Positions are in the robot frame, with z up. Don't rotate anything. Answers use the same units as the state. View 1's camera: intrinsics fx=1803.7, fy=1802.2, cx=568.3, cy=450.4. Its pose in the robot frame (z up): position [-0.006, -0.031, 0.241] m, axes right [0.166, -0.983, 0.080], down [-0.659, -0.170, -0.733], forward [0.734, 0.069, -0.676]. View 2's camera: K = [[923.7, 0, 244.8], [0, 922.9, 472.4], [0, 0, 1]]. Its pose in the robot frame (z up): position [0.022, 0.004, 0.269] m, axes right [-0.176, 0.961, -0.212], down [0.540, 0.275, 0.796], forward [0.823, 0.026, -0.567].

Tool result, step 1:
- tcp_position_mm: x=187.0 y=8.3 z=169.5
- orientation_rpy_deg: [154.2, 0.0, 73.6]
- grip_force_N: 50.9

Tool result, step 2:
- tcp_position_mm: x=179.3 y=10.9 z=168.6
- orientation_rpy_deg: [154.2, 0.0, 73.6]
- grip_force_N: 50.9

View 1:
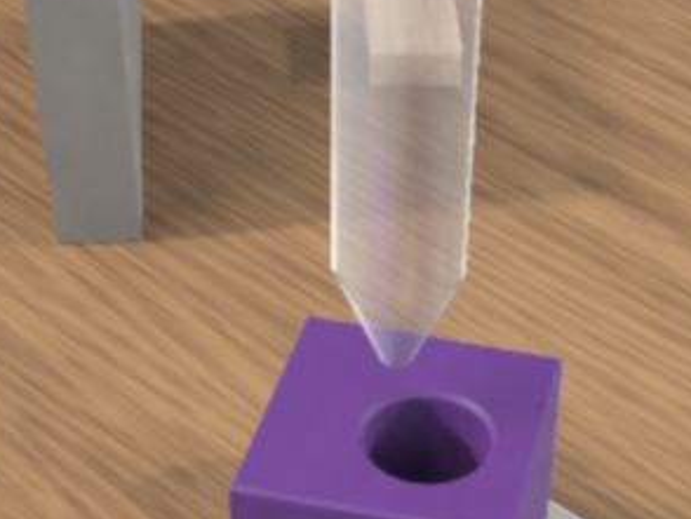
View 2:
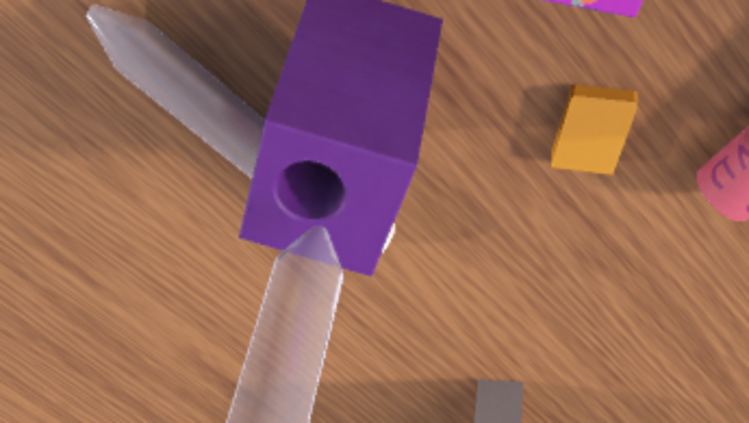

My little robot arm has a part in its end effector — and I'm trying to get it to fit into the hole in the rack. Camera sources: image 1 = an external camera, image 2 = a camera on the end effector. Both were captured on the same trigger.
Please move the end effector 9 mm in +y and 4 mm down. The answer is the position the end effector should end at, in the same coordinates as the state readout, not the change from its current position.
x=179.3 y=19.9 z=164.6
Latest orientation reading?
[154.2, 0.0, 73.6]
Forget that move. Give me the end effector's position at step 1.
x=187.0 y=8.3 z=169.5
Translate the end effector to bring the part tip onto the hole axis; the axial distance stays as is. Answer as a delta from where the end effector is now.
x=-1.4 y=-4.9 z=0.0
